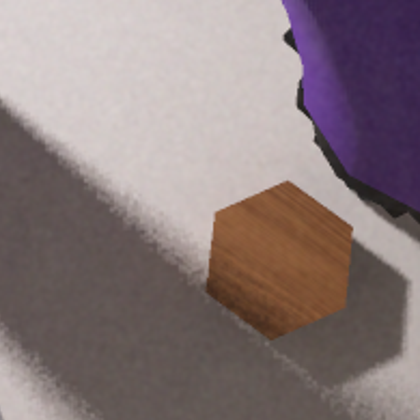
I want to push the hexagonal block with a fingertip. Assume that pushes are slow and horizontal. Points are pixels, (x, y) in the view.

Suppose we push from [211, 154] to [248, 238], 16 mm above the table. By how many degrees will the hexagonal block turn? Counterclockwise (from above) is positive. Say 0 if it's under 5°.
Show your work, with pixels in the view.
In the view, it goes mostly down.
The center of mass is at [279, 260].
The push's line passes left of the center of mass.
Pushing down, left of the center of mass, turns it counterclockwise.
Answer: 12
